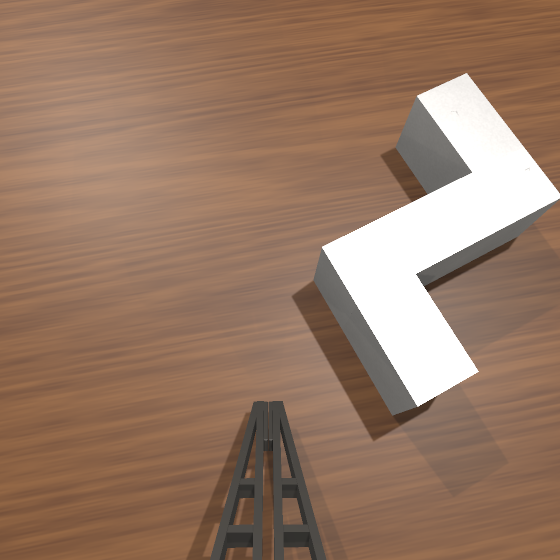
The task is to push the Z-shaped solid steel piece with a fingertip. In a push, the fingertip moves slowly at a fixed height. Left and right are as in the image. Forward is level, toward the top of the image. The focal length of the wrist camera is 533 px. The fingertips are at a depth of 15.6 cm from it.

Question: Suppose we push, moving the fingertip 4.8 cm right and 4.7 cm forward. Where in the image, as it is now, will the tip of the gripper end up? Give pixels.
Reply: [418, 257]

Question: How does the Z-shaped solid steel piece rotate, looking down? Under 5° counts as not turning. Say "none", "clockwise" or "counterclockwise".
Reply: none

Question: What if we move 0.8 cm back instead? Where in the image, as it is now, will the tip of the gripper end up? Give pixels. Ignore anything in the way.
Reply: [268, 434]

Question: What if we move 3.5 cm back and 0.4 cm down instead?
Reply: [267, 537]

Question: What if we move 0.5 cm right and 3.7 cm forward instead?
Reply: [283, 287]
